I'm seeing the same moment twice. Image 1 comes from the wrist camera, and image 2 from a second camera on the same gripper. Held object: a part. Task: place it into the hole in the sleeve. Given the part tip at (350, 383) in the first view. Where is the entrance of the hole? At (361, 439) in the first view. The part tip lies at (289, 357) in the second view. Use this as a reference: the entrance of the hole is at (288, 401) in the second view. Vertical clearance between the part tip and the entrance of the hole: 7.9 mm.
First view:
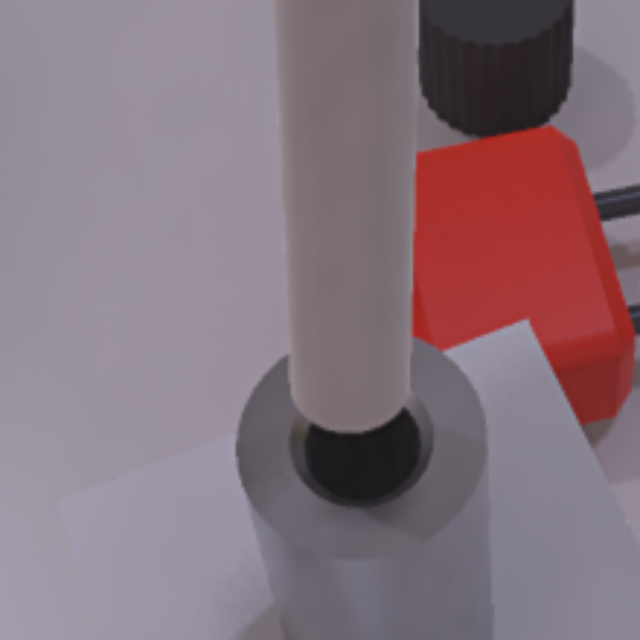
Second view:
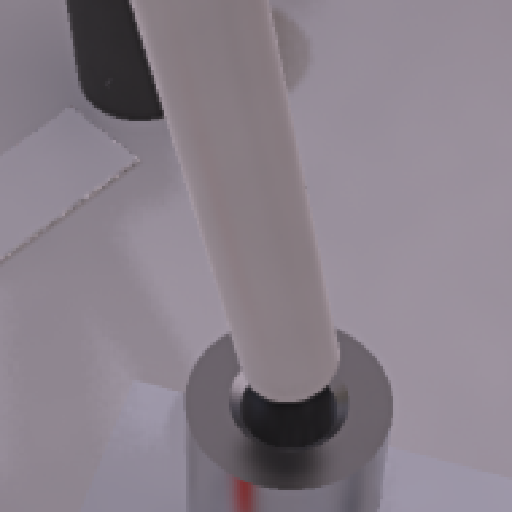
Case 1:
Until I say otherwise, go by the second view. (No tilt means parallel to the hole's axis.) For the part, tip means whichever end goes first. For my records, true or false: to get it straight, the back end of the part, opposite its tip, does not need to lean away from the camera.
False

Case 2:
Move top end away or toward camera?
away

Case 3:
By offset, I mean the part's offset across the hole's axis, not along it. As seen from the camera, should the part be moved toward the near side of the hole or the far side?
far

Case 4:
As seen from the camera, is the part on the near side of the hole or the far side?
near

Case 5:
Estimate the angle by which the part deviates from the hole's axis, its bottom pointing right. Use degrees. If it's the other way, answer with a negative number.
8.8

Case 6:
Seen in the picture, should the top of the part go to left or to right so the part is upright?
right
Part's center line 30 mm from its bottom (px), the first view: (347, 86)
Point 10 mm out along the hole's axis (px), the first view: (352, 379)
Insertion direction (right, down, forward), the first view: [0.00, 0.57, 0.82]
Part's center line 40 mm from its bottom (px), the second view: (218, 72)
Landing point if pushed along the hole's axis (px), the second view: (286, 408)
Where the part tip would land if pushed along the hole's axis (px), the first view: (357, 430)

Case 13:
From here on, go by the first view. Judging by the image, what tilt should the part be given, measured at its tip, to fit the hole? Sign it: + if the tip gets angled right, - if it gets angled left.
4.9°

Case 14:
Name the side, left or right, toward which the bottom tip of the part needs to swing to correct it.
right
